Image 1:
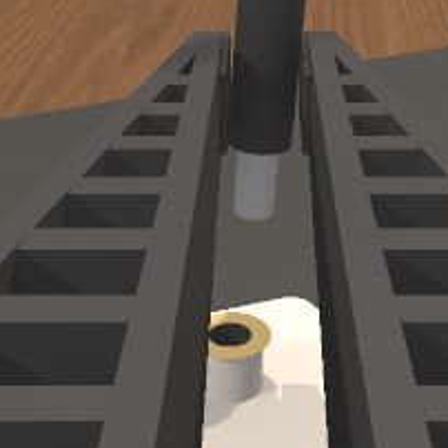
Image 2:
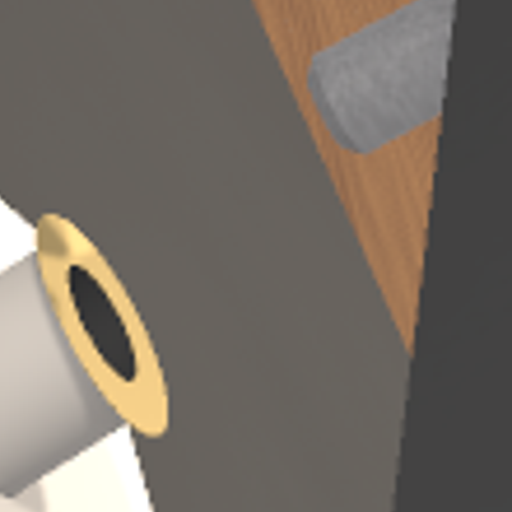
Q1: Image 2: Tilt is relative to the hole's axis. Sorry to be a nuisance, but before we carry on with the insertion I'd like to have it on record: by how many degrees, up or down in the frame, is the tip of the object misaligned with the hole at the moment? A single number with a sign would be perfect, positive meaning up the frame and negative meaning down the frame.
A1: +4°

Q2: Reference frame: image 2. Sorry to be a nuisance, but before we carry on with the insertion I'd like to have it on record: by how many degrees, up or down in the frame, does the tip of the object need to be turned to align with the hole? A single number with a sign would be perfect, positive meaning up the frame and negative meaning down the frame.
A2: -4°

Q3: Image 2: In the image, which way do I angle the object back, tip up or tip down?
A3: Tip down

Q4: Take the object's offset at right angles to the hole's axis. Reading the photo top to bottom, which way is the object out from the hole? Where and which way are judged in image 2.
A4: Toward the top

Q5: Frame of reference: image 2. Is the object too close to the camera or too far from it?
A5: Too far
